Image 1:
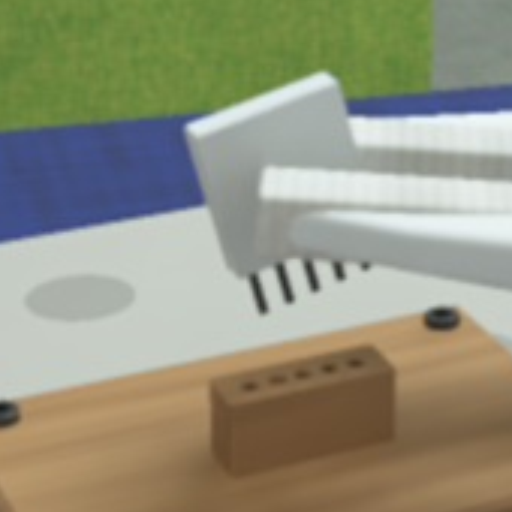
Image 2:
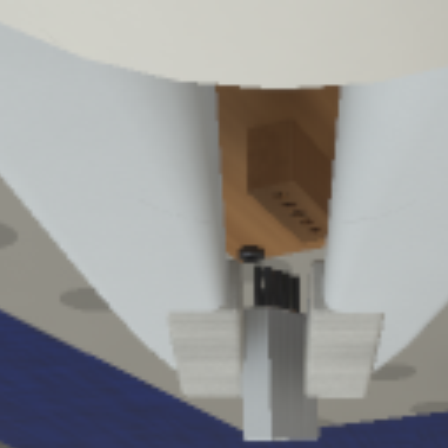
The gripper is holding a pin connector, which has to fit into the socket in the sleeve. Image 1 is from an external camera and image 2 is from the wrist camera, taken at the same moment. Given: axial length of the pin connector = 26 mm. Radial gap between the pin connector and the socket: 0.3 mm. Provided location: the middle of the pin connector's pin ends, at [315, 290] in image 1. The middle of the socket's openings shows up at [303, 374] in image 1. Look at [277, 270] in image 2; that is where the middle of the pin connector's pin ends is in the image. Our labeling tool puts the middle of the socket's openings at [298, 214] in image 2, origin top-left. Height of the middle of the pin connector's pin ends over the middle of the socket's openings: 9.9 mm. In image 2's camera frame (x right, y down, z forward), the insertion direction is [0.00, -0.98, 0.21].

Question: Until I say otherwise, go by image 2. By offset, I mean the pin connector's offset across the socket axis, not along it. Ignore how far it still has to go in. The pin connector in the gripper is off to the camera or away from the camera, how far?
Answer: To the camera, 1.6 mm.
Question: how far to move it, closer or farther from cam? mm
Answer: farther, 1.6 mm
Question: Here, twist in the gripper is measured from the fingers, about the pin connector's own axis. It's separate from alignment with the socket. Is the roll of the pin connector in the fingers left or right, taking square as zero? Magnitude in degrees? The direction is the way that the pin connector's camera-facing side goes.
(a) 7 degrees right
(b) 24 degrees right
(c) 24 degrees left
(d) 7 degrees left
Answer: c
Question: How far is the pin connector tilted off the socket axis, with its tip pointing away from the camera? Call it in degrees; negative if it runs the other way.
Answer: -14
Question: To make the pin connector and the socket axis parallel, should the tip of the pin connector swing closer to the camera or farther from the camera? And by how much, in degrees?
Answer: Farther, 14 degrees
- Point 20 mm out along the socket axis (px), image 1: [301, 226]
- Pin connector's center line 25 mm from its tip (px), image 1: [262, 109]
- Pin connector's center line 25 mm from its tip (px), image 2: [282, 434]
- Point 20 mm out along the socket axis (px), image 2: [299, 336]
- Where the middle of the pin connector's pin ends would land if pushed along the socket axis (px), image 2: [276, 210]
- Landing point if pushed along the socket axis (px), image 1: [316, 361]
